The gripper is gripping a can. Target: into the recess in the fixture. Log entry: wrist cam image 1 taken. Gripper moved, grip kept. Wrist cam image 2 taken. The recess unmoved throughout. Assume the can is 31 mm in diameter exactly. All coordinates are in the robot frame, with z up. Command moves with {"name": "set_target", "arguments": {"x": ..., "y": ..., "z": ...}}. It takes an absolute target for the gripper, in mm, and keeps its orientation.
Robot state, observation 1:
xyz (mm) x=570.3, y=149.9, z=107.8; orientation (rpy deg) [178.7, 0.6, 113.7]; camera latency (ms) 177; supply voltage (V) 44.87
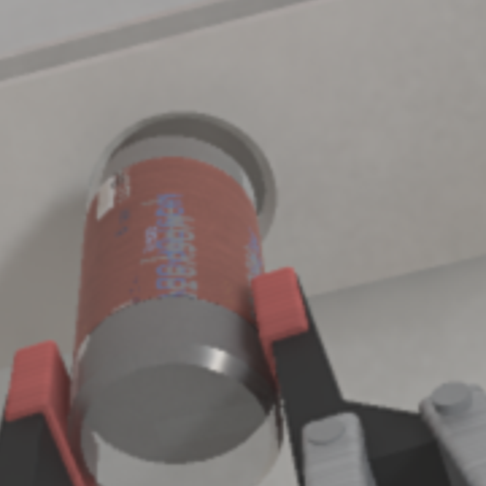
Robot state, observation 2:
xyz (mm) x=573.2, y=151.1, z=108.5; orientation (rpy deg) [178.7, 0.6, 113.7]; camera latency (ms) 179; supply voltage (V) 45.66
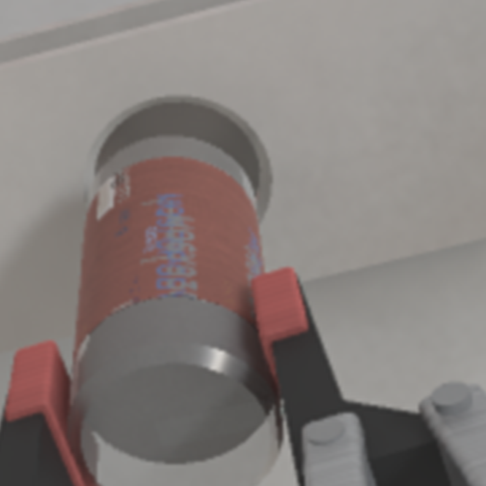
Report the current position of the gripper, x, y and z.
x=573.2, y=151.1, z=108.5
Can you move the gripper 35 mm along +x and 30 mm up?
{"name": "set_target", "arguments": {"x": 608.2, "y": 151.1, "z": 138.5}}
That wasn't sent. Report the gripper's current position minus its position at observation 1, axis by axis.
x=2.9, y=1.2, z=0.7
